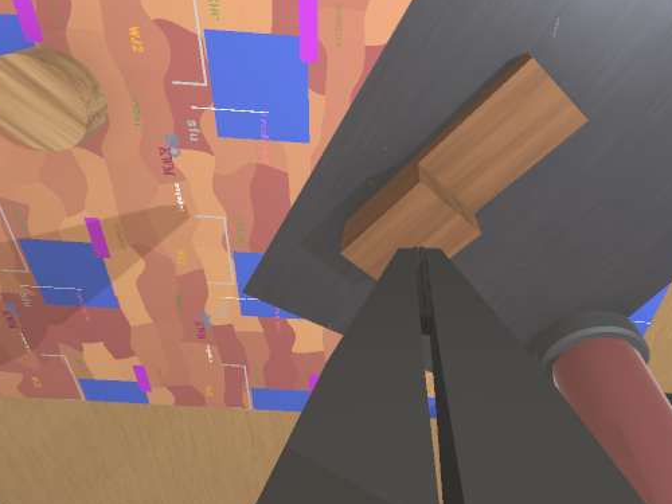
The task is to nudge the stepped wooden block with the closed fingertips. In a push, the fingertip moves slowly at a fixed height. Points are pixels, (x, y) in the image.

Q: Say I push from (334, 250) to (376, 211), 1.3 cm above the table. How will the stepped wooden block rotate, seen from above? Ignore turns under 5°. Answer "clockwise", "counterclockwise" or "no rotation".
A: clockwise
